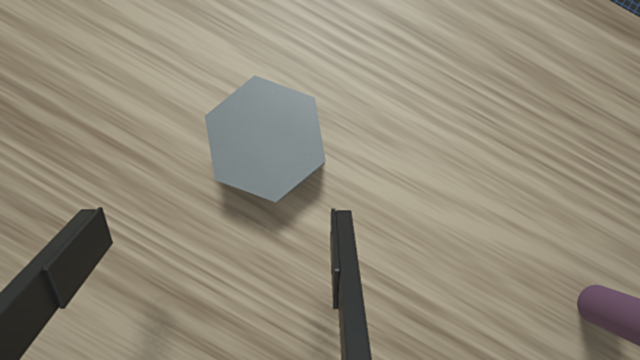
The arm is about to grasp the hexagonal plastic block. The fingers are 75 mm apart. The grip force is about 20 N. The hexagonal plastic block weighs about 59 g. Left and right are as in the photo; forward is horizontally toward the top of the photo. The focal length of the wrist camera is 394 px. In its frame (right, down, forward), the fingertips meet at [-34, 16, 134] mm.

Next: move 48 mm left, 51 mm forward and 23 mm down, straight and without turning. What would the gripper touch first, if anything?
Nothing

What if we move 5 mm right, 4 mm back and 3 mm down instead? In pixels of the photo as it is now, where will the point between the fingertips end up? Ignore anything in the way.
[236, 237]

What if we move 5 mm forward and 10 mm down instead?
[226, 210]

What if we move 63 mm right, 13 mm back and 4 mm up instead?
[407, 266]

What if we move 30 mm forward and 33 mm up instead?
[188, 118]
